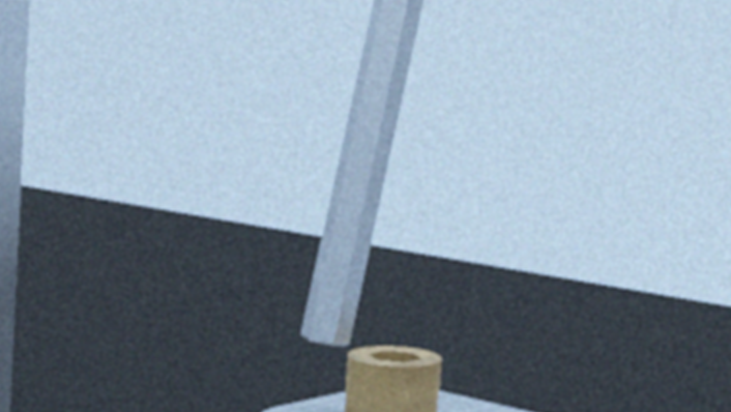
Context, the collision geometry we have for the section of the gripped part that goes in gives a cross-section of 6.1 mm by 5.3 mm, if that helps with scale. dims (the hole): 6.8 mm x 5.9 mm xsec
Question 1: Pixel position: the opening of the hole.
[395, 356]
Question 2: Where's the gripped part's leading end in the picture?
[324, 341]
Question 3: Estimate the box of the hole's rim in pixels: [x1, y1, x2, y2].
[369, 350, 420, 362]
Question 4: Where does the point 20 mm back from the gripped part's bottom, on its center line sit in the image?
[357, 187]
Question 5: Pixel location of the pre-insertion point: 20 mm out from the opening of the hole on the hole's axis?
[406, 199]
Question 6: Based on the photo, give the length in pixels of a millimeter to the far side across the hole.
1.7
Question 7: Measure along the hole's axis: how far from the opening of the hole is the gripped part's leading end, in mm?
0.6 mm
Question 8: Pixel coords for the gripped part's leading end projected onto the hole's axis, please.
[395, 351]
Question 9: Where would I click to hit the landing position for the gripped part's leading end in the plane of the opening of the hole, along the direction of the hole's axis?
[324, 346]
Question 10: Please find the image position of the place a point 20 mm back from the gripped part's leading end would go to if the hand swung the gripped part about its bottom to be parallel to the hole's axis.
[334, 185]
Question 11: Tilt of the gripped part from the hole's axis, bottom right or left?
left
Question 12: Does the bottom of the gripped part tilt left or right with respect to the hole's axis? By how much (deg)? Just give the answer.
8° left
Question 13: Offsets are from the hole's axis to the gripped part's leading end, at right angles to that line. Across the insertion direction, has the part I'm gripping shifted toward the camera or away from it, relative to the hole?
It has shifted away from the camera.
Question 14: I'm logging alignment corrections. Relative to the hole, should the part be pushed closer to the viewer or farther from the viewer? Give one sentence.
It should be pushed closer to the viewer.
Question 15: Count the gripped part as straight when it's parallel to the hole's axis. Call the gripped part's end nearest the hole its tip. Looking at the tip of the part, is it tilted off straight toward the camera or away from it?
Toward
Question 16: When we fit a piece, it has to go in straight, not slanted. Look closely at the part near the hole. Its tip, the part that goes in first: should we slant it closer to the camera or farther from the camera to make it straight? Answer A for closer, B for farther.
B
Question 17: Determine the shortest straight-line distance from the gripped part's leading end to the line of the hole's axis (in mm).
9.7
